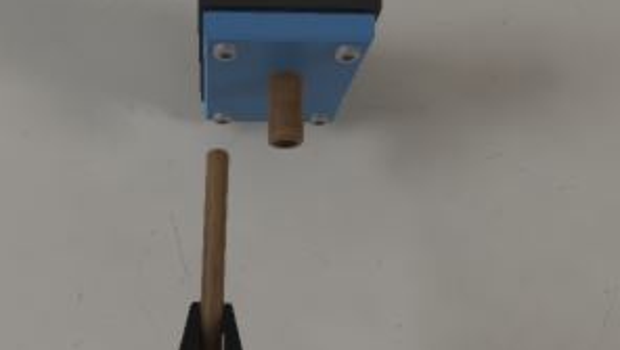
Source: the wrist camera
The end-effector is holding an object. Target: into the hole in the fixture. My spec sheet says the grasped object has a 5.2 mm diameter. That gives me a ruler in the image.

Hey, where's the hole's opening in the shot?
[285, 143]
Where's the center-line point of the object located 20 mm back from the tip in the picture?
[214, 236]
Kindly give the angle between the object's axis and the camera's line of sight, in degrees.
68
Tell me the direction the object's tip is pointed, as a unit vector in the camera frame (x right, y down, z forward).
[0.04, -0.99, 0.16]
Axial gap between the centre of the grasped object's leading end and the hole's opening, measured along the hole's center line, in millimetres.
11 mm
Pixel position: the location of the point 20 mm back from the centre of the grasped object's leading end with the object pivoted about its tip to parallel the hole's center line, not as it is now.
[217, 238]
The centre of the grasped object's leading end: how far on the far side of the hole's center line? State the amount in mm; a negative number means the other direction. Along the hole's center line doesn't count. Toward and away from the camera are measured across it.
-28
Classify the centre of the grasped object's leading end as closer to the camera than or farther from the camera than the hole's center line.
closer
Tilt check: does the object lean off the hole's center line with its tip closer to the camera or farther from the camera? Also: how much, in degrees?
5 deg farther
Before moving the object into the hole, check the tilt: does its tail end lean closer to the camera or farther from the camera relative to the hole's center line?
closer
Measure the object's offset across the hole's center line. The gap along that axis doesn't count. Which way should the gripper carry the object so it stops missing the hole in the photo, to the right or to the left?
It should carry it to the right.
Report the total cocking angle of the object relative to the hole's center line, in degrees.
5
